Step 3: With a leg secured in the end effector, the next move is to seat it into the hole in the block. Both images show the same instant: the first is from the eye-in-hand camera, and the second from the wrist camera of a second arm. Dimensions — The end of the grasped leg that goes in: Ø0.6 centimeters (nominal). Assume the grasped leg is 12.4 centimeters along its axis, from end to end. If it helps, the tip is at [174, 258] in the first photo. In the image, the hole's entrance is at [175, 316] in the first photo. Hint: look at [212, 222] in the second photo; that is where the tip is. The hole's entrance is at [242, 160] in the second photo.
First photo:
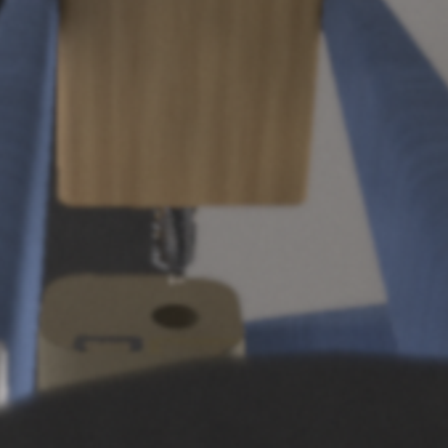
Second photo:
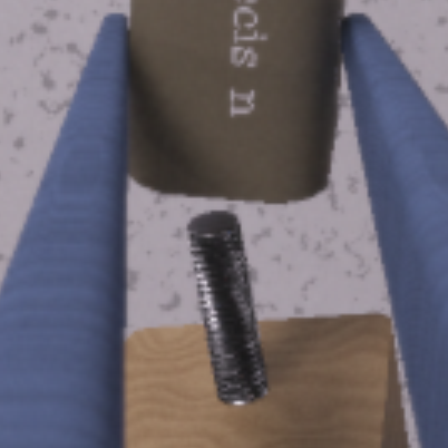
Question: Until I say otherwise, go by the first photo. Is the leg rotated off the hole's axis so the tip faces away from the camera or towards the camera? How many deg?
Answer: Away, 11 deg
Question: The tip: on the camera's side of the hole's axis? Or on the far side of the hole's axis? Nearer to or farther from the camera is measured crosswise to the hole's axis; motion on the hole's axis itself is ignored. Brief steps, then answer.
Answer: The first photo: tip at [174, 258], hole at [175, 316]
The second photo: tip at [212, 222], hole at [242, 160]
Let g be the gap along the axis, d the offset away from the first photo's camera, and s the offset to the right in the first photo
s ≈ -0.4 mm
In the first photo it looks 8.0 mm out along the axis: 0.86 g + 0.51 d = 8.0
In the second photo it looks -2.9 mm across the axis (right is positive): -1.0 d - 0.05 s = -2.9
Solving: g = 7.6 mm, d = 2.9 mm
Answer: Far side
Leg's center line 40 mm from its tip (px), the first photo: [183, 12]
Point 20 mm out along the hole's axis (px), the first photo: [179, 187]
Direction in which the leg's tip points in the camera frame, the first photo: [-0.02, 0.90, 0.44]
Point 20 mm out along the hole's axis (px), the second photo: [235, 328]
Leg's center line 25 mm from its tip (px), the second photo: [248, 423]
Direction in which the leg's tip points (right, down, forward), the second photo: [-0.17, -0.93, -0.33]
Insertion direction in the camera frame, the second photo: [0.01, -0.93, -0.36]
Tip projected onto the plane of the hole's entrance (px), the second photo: [214, 157]
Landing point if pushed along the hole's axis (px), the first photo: [173, 305]
